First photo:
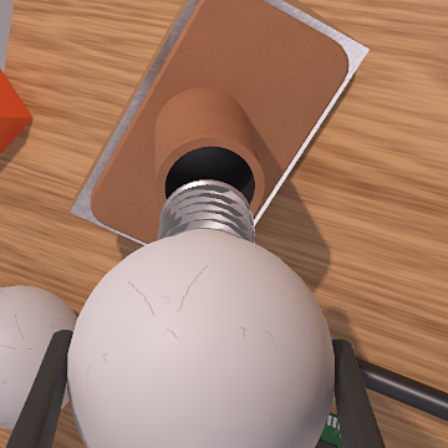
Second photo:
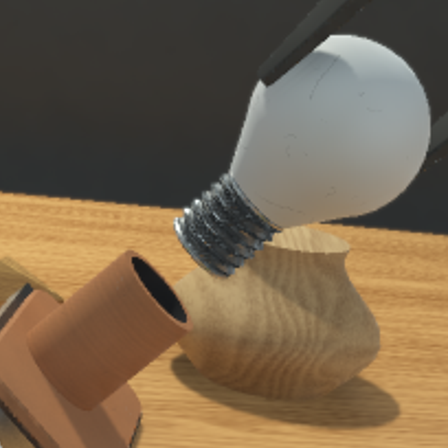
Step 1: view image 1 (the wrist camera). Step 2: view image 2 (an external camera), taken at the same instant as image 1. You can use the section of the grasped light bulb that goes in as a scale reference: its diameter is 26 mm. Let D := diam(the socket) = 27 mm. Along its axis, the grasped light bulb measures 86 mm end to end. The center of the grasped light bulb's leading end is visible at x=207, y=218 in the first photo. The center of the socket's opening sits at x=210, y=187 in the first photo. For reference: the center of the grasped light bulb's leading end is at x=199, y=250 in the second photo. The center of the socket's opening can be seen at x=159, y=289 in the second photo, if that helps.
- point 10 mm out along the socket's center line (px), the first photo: x=212, y=203
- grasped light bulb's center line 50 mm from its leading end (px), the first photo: x=202, y=338
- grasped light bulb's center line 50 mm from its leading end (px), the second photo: x=317, y=145
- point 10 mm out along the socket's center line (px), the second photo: x=183, y=270
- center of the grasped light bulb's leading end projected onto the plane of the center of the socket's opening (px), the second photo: x=155, y=286
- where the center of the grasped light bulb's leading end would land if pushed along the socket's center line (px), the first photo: x=203, y=188
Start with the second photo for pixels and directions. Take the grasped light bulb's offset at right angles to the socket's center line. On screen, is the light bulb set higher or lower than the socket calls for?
higher
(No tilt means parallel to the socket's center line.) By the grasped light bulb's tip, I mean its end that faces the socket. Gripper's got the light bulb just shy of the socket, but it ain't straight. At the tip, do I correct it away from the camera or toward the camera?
Toward
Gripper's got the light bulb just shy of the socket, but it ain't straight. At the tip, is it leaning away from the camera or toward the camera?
Away
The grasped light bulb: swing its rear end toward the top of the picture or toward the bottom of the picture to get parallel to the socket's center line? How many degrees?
down, 2 degrees
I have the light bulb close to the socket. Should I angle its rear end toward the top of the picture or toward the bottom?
Bottom
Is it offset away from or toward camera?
Toward
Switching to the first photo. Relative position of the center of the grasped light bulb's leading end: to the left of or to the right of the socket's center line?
left
